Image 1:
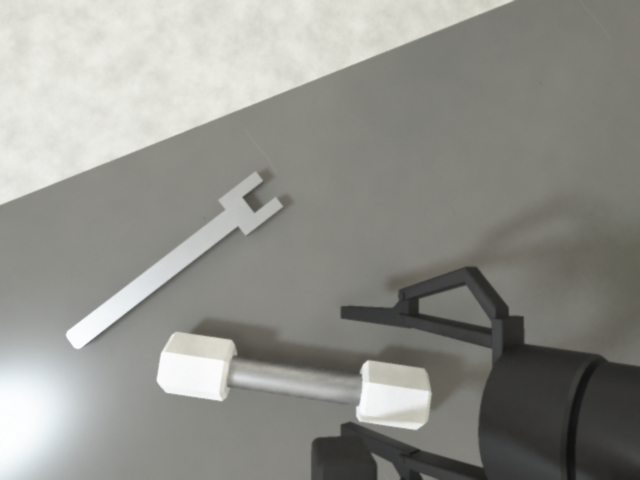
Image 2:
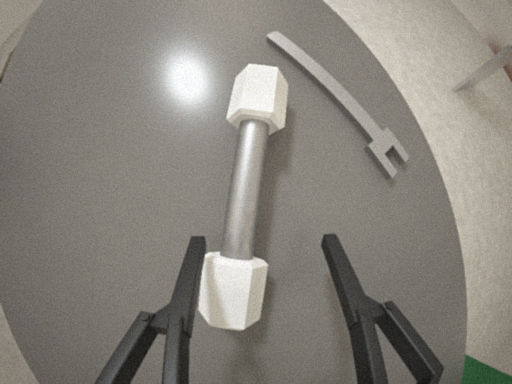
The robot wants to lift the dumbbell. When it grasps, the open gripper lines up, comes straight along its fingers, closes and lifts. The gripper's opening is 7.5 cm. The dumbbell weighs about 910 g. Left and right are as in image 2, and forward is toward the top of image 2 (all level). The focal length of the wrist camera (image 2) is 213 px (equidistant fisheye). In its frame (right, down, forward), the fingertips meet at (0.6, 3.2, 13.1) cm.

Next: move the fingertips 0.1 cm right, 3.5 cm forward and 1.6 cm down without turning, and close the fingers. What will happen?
It's held firmly, and lifts cleanly.

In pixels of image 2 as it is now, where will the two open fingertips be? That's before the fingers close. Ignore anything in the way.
(212, 190) and (315, 190)

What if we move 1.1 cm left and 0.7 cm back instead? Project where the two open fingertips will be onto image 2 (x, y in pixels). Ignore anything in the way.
(188, 251) and (305, 251)

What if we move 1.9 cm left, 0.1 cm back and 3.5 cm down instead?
(191, 238) and (284, 239)
